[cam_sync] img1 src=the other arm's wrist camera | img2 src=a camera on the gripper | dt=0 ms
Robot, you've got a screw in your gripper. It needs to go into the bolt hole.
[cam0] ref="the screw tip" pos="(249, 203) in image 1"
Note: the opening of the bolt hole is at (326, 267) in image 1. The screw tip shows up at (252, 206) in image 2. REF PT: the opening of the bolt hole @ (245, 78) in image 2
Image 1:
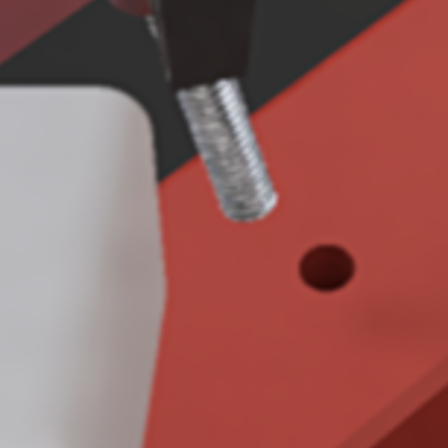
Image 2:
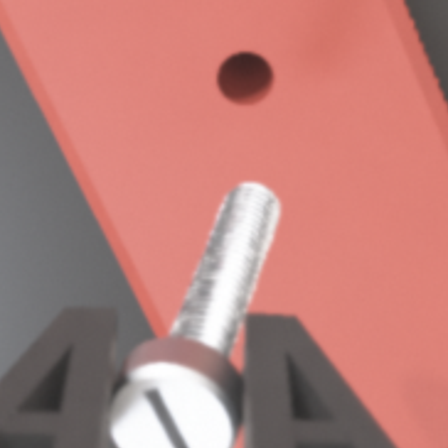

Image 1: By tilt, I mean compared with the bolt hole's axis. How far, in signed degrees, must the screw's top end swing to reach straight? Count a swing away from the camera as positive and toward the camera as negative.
-10°

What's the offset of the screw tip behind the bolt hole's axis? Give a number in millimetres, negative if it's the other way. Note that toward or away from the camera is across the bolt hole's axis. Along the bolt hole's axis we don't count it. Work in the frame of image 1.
-2.1

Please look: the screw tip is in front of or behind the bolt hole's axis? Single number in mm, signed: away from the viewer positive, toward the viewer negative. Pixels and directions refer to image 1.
-2.1

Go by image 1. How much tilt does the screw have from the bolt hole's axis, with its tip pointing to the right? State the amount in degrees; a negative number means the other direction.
9

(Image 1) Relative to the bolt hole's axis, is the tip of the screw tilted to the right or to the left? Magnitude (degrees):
9° right

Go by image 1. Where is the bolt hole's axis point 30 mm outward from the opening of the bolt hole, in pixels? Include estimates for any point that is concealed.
(313, 115)

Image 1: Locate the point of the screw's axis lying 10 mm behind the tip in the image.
(225, 138)

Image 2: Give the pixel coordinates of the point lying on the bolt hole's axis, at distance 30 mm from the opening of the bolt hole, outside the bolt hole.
(251, 178)

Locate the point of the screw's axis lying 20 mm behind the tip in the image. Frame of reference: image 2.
(213, 311)

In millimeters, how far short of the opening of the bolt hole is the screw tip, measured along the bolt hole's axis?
18.3 mm

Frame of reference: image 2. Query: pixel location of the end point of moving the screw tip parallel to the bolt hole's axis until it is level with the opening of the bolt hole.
(249, 144)

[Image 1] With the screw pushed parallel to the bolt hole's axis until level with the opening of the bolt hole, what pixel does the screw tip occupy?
(261, 291)
